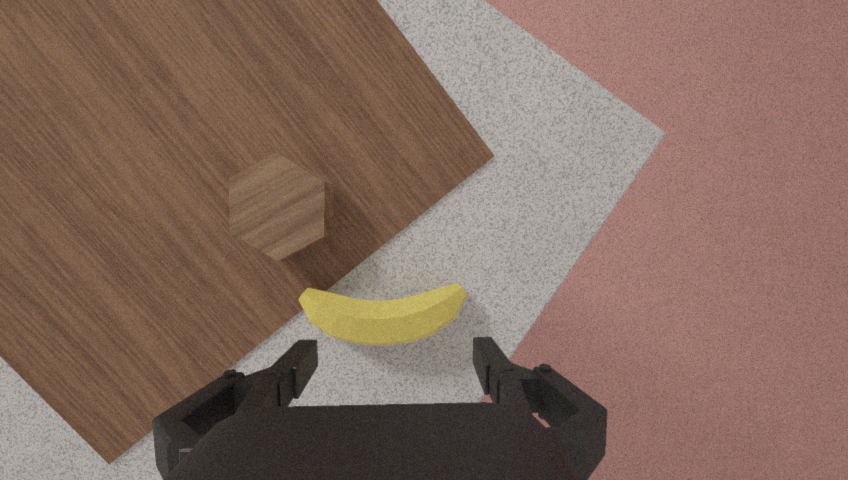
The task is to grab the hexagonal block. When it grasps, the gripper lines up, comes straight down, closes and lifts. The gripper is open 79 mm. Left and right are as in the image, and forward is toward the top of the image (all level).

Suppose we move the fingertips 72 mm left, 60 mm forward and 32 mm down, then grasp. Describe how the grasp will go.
The fingers miss it, and close on air.

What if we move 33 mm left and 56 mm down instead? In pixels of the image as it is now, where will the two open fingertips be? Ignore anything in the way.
(292, 316) and (410, 315)

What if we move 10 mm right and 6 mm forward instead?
(338, 340) and (492, 338)

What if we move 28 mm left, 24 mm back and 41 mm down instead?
(293, 361) and (417, 358)

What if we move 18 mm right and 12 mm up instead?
(348, 363) and (514, 360)

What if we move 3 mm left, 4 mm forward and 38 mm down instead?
(329, 319) and (456, 317)
